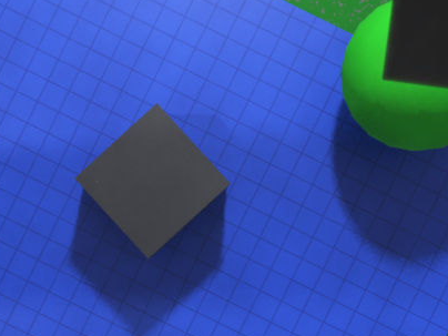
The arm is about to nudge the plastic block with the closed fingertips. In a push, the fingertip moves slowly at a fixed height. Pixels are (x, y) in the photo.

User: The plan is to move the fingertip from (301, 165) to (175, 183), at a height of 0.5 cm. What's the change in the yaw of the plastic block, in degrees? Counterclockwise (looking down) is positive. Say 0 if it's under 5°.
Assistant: -13
